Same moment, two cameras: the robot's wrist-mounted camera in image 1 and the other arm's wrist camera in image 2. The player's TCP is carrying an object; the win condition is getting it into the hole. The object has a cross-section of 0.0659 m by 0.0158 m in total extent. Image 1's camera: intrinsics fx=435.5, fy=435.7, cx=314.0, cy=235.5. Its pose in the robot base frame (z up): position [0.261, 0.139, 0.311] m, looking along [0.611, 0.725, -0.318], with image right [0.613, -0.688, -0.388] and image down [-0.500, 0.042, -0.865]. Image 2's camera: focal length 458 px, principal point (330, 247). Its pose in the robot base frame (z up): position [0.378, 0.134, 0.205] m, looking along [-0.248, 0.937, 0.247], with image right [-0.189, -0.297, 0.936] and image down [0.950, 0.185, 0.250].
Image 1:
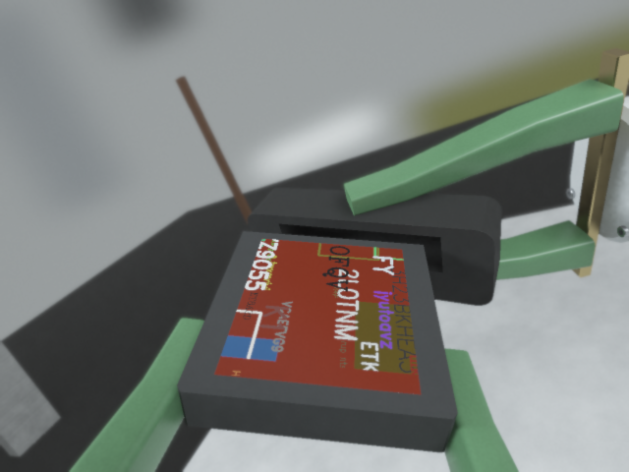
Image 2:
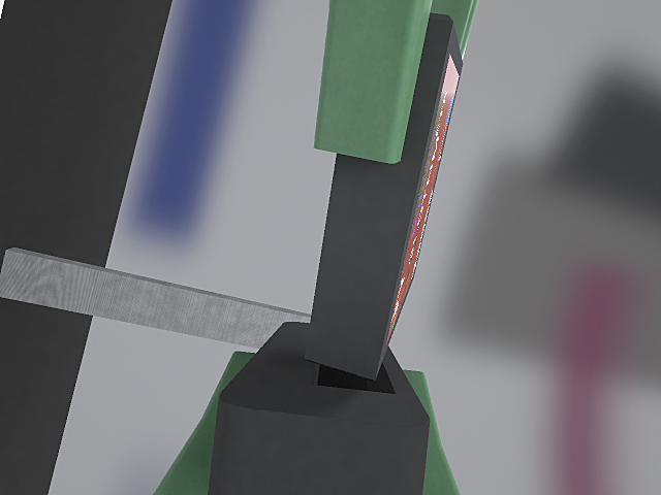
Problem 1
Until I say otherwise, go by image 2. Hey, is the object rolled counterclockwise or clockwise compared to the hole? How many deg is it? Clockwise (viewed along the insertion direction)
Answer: clockwise, 13°
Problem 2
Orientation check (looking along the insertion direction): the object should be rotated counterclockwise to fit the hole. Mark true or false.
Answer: True
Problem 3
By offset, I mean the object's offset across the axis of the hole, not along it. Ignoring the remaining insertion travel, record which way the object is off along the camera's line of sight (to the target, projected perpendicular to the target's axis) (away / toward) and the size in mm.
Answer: Away, 5.3 mm
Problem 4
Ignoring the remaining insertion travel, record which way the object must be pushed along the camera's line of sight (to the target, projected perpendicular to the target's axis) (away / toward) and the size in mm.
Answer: Toward, 5.3 mm
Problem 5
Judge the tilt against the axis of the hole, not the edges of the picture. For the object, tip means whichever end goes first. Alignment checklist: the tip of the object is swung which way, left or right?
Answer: left
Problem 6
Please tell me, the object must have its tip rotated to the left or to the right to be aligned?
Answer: To the right.
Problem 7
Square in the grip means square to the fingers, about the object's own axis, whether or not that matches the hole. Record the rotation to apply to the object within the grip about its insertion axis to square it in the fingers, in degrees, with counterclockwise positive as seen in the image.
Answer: -2°
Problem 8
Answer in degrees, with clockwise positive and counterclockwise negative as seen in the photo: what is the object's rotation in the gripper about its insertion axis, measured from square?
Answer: -2°
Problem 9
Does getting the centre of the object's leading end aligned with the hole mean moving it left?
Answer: yes
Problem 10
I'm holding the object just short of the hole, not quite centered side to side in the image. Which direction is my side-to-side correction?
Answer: Leftward.
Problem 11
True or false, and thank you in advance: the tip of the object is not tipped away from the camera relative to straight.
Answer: False
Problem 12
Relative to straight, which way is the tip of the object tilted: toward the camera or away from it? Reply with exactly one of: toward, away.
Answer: away
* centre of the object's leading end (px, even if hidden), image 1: (331, 253)
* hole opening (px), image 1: (355, 246)
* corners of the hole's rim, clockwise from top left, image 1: (278, 223), (440, 237), (442, 272), (288, 254)
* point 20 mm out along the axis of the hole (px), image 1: (336, 280)
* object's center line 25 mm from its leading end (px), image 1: (326, 298)
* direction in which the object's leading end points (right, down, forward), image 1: [0.09, -0.54, 0.83]
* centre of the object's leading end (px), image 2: (370, 312)
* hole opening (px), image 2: (349, 354)
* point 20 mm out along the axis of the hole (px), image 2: (357, 279)
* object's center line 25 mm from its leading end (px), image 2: (388, 227)
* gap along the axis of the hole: 11.2 mm
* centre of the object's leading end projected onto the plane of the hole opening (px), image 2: (366, 352)
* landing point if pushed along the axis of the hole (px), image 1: (342, 235)
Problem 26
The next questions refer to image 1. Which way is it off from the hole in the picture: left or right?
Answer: Left
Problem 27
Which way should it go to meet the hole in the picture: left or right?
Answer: Right
